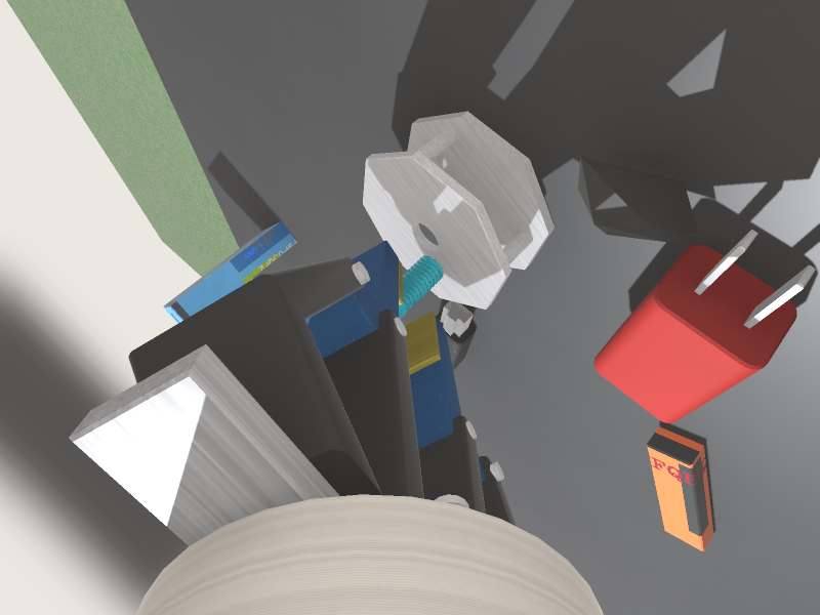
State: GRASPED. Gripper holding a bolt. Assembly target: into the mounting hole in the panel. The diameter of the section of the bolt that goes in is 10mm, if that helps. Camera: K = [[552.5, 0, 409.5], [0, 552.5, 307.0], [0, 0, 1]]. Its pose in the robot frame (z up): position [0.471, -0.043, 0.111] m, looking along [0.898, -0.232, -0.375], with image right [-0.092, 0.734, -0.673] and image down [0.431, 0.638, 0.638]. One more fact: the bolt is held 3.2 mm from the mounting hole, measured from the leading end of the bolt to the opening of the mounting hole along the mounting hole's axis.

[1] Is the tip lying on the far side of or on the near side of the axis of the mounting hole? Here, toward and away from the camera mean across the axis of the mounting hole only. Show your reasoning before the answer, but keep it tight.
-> Tip at (432, 266), mounting hole at (425, 237)
Gap along the axis ≈ 3.2 mm
Pushed straight in, it lands at (439, 260)
Its miss has a component of 5.1 px to the far side
Scale that way ≈ 1.42 px/mm
Offset = 5.1 / 1.42 = 3.6 mm
=> Far side
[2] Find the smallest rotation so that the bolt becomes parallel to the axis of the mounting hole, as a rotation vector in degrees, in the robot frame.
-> [1, 0, 0]
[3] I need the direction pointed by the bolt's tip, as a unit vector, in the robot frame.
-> [0.01, -0.01, -1.00]
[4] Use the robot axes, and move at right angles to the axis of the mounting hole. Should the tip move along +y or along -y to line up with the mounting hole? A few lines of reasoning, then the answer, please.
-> Move toward the bottom of the picture ≈ -8.8 mm, along [0.30, 0.95, 0.00]
Move to the far side ≈ -3.6 mm, along [0.95, -0.30, 0.00]
y: -8.8 × 0.95 + -3.6 × -0.3 = -7.3 mm
=> -y
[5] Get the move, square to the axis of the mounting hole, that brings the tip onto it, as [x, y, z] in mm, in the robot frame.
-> [-6.1, -7.3, 0.0]
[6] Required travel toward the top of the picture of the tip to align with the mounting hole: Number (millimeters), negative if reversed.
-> 8.8
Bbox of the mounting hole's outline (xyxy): [412, 222, 438, 251]
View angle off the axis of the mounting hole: 62°
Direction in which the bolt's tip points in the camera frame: [0.66, -0.64, 0.38]
